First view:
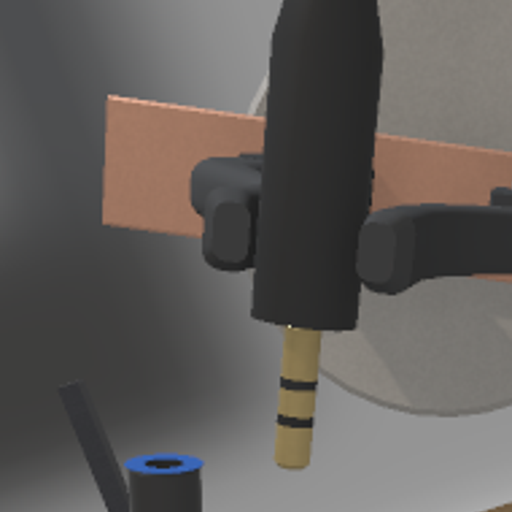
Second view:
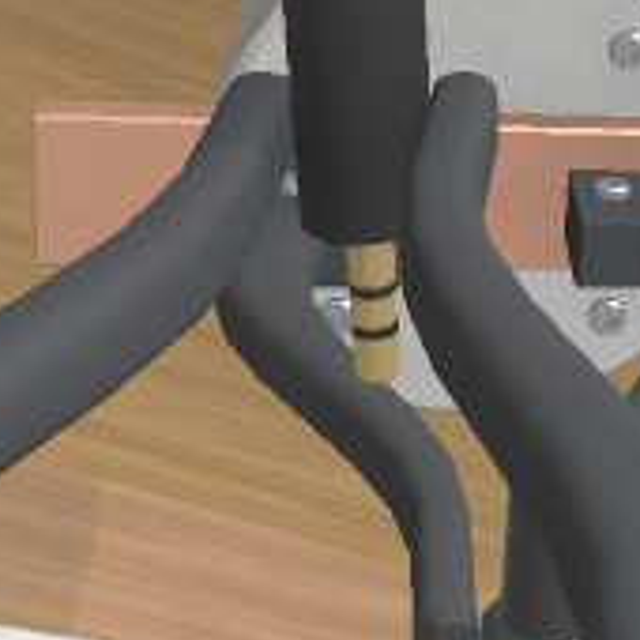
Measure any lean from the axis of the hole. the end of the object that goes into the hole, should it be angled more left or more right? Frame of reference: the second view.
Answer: left
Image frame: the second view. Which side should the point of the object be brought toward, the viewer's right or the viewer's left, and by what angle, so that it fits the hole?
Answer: The viewer's left, 5°
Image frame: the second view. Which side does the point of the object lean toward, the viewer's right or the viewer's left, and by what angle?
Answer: The viewer's right, 5°
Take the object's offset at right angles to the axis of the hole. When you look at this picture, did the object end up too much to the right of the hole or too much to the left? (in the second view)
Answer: left
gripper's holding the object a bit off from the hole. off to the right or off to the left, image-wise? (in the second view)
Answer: to the left
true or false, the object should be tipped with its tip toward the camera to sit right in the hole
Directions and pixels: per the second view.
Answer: true
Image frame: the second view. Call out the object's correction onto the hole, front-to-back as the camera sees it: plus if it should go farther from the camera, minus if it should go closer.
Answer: -6.7 mm
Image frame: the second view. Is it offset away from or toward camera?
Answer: Away
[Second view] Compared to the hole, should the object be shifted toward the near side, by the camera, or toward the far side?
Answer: Toward the near side, 6.7 mm.
